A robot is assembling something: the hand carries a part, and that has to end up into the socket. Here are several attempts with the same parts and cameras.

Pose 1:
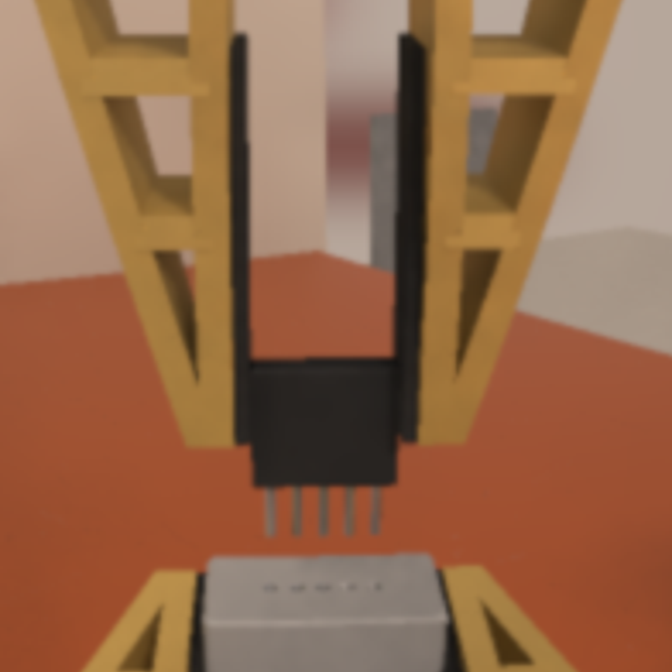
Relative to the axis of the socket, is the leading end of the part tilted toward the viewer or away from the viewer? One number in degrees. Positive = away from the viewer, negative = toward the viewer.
0

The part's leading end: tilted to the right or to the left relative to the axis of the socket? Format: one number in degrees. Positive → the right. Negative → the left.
0

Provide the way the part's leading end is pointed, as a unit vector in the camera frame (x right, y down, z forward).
[0.00, 0.99, 0.14]

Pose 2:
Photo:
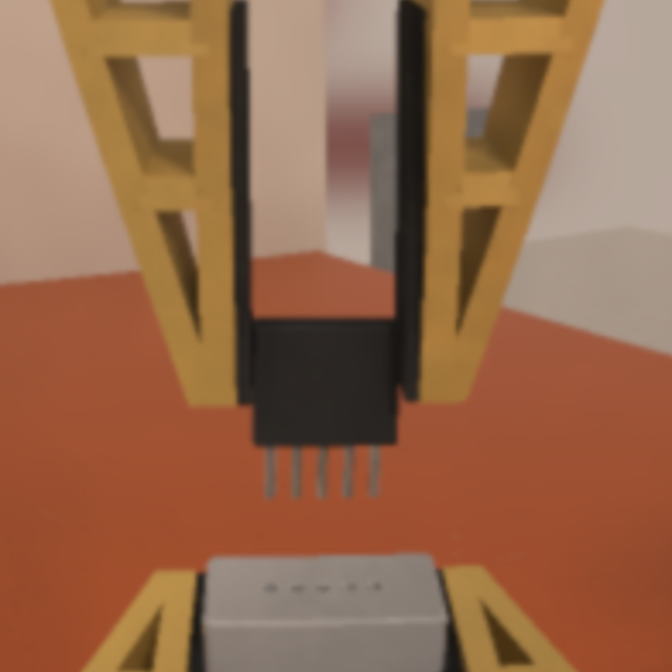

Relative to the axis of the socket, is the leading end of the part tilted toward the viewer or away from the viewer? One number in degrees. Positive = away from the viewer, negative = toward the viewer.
-2

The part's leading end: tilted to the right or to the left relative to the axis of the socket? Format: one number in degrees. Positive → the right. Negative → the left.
-1

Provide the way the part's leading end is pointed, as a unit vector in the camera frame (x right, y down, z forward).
[-0.02, 0.99, 0.10]

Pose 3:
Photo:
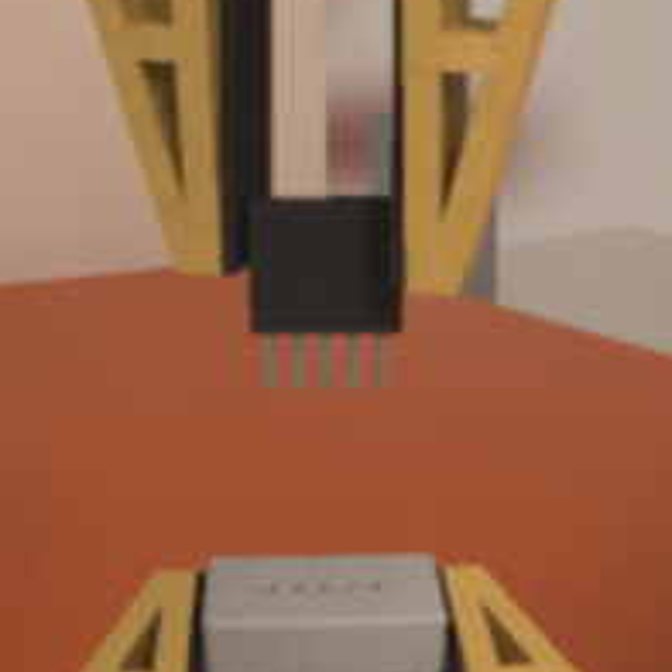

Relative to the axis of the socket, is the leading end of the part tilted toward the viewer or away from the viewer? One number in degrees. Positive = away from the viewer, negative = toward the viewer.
0

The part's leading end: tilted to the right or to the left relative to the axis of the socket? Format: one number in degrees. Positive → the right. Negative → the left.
0

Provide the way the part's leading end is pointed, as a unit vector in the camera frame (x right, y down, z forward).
[0.00, 0.99, 0.14]

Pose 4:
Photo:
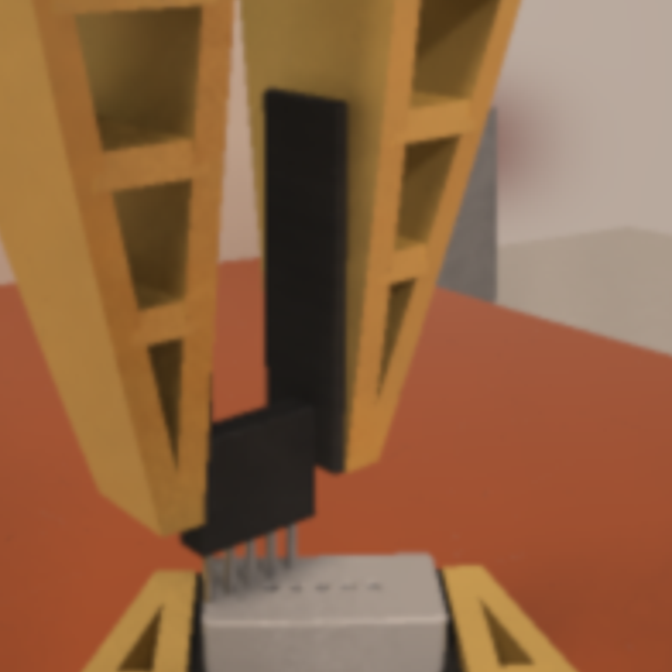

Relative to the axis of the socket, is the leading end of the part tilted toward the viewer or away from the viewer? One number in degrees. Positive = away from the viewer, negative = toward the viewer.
0

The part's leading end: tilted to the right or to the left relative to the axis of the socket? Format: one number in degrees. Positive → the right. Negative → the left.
1

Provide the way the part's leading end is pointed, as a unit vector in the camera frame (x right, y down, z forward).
[0.01, 0.99, 0.14]

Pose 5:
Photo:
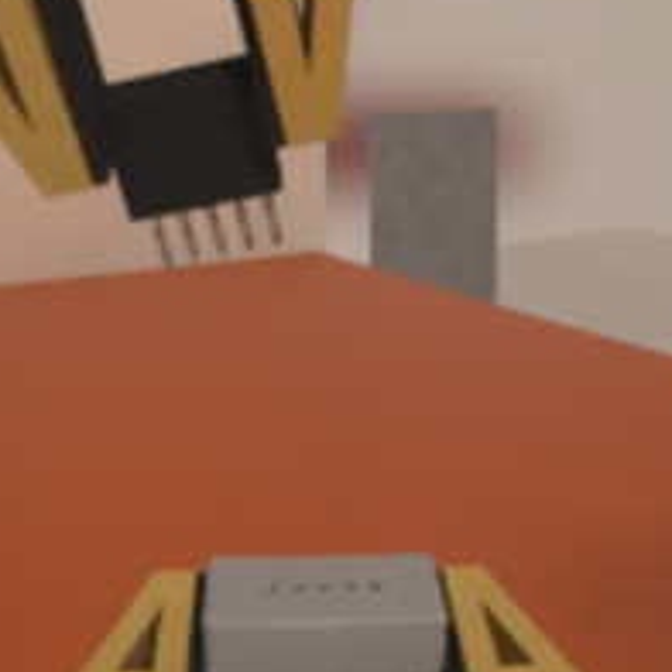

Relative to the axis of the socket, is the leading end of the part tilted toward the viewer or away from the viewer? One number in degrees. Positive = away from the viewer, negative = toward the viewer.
17

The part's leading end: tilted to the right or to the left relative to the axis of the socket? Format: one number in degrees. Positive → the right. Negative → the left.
12

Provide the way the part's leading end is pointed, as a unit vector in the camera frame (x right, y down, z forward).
[0.21, 0.88, 0.43]
